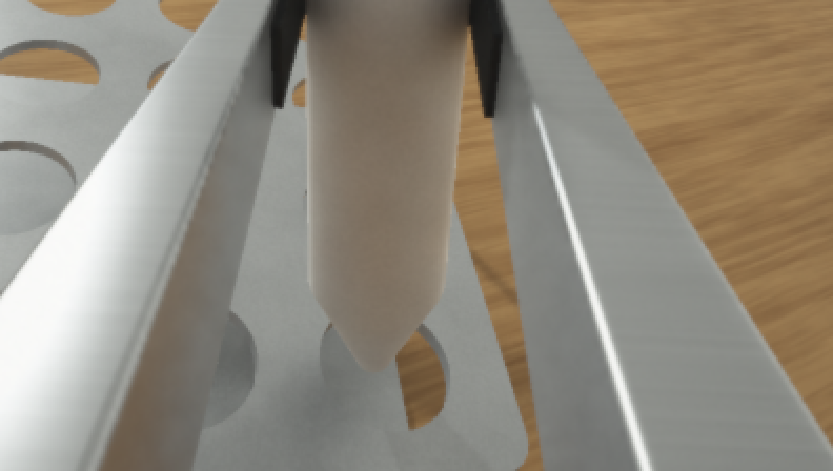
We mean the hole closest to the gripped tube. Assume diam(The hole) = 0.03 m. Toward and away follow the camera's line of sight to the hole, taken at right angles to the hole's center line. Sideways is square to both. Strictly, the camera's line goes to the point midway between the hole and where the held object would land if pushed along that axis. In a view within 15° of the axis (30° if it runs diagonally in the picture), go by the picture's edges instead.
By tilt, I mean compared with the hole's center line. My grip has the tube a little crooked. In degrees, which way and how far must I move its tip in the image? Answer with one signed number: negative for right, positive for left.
14°

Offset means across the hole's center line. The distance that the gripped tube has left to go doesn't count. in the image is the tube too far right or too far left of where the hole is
too far left

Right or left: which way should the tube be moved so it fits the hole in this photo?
right

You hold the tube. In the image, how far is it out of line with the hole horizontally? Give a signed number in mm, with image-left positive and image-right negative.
+2.8 mm

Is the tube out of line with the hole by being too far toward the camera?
Yes

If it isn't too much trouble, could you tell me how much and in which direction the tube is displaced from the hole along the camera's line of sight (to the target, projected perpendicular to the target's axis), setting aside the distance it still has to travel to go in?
1.2 mm toward the camera

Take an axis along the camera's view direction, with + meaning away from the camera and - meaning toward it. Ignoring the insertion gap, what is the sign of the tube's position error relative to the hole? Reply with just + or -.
-
